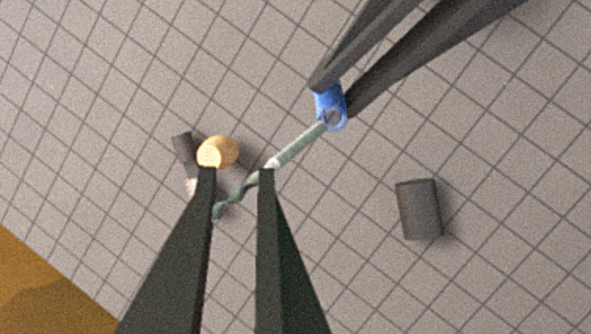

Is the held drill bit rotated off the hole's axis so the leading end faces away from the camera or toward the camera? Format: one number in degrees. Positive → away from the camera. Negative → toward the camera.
8
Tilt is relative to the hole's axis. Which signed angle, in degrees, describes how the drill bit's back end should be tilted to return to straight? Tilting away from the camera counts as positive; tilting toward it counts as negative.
+8°
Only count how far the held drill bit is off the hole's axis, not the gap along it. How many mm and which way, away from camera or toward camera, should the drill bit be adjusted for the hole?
0.8 mm away from the camera.
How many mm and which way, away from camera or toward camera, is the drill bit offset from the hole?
0.8 mm toward the camera.
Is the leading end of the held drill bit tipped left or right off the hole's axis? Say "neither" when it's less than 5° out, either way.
Right
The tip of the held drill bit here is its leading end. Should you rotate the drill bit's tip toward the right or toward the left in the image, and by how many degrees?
Toward the left, 31°
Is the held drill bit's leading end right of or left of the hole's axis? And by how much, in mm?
3.3 mm left
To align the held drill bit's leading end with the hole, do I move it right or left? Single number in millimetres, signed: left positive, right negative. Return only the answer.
-3.3
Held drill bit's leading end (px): (322, 125)
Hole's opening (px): (333, 119)
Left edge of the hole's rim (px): (324, 121)
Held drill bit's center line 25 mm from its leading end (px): (277, 162)
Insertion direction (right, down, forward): [-0.03, -0.56, 0.83]
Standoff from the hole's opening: 4.2 mm
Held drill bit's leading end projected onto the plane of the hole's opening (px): (321, 119)
